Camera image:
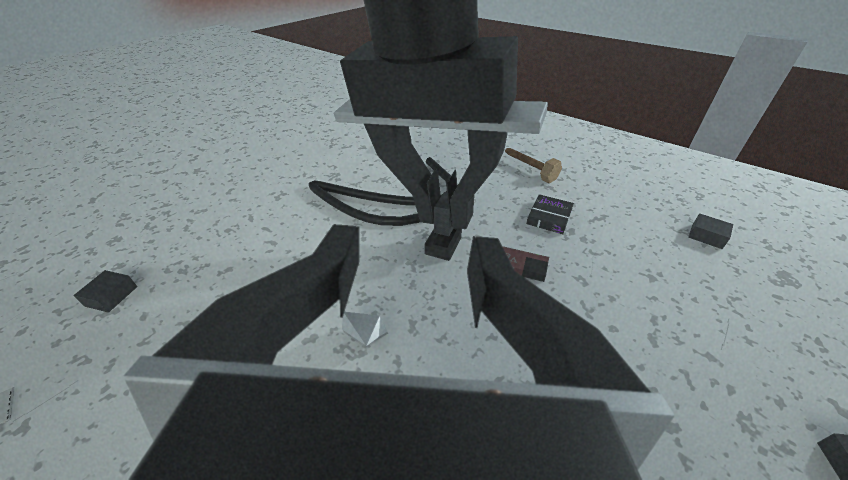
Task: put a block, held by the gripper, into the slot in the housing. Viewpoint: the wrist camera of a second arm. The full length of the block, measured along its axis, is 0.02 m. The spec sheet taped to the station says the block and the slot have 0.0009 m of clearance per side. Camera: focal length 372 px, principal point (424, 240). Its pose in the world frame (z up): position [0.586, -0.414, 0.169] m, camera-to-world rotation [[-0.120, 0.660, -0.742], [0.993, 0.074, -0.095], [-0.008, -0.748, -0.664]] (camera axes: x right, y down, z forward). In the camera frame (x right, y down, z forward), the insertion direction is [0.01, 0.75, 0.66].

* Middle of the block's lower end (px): (446, 226)
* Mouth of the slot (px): (443, 236)
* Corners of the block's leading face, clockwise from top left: (443, 217), (457, 220), (448, 236), (434, 233)
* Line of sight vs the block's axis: 52 deg
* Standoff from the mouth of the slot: 7.1 mm
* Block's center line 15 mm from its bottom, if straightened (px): (446, 208)
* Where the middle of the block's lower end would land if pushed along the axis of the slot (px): (445, 235)
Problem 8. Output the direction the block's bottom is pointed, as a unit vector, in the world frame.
[0.03, 0.02, -1.00]
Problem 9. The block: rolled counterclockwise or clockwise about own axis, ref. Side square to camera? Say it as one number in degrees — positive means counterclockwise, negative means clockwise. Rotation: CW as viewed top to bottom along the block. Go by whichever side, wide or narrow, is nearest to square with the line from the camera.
-19
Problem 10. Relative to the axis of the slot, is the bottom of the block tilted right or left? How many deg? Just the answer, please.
1 deg right
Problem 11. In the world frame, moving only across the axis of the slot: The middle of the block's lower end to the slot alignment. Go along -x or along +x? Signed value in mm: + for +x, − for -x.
1.4
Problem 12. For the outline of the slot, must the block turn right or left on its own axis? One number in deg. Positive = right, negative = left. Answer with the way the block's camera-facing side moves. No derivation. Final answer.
0
